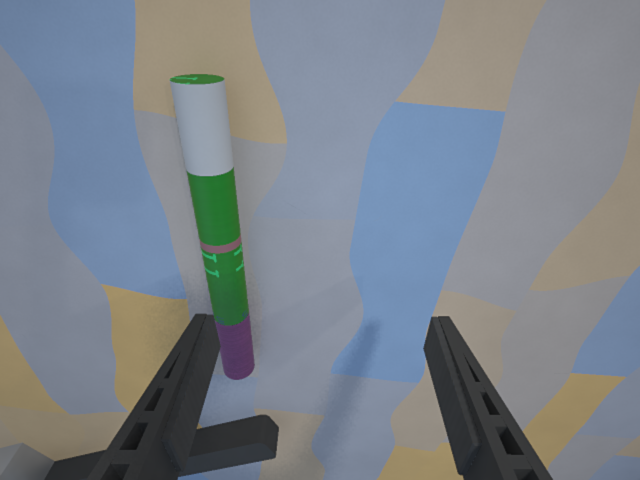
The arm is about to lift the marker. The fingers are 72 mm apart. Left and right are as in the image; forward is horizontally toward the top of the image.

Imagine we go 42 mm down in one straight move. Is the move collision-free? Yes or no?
No
